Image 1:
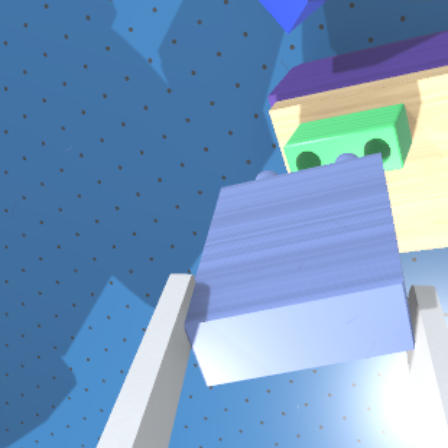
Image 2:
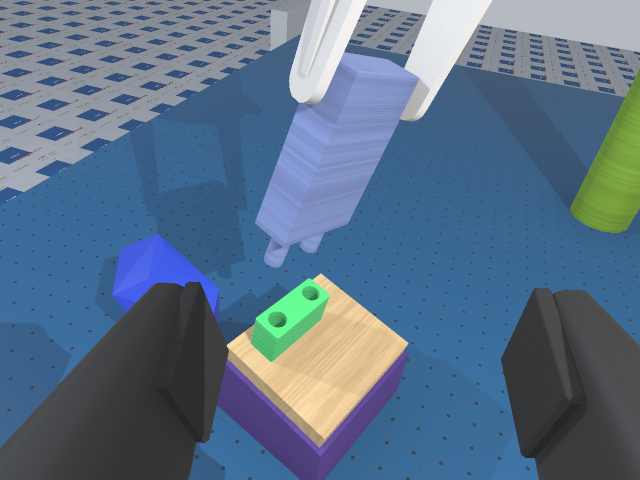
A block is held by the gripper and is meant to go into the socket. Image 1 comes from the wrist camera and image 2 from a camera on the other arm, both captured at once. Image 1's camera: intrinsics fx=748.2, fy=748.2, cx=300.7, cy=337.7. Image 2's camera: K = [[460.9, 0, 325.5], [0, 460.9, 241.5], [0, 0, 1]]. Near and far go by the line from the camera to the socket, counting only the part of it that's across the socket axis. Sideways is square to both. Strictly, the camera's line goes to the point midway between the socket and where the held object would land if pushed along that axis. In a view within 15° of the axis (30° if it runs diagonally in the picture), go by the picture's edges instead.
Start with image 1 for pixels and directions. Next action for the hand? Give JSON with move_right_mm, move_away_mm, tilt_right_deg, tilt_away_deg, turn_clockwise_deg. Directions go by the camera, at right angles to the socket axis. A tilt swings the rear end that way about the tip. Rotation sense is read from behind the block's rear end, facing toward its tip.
{"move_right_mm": 6.3, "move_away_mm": 4.5, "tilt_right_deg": -10, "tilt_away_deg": 9, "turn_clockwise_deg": -3}

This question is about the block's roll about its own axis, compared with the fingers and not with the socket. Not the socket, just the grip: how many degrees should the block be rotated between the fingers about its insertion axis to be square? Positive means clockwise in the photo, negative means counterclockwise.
15.9°

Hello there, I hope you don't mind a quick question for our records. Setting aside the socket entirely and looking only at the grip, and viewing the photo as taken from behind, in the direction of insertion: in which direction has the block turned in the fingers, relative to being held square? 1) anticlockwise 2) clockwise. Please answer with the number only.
1

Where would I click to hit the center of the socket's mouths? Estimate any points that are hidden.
[342, 157]

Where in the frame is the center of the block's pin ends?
[307, 173]

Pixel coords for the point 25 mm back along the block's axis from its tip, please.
[306, 212]

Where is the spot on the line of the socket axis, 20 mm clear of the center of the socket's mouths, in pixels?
[327, 185]

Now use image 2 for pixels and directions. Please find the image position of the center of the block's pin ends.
[290, 254]

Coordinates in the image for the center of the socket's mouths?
[294, 305]

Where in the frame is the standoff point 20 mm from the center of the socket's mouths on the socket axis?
[303, 276]

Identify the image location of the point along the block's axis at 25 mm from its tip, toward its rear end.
[312, 205]

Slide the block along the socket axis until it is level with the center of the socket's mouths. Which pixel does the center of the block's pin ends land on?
[280, 297]

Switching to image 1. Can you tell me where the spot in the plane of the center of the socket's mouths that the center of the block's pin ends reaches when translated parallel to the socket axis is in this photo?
[330, 135]

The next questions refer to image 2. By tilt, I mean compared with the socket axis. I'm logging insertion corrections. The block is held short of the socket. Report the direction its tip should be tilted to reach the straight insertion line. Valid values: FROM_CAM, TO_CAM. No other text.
FROM_CAM

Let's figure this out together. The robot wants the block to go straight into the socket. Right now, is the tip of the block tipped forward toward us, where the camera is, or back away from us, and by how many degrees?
Forward toward us, 11.6 degrees.

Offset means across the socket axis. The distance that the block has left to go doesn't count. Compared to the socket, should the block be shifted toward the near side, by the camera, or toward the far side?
Toward the near side, 2.6 mm.

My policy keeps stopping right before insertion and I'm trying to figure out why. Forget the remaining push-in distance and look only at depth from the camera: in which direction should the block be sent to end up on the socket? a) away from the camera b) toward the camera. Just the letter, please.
b
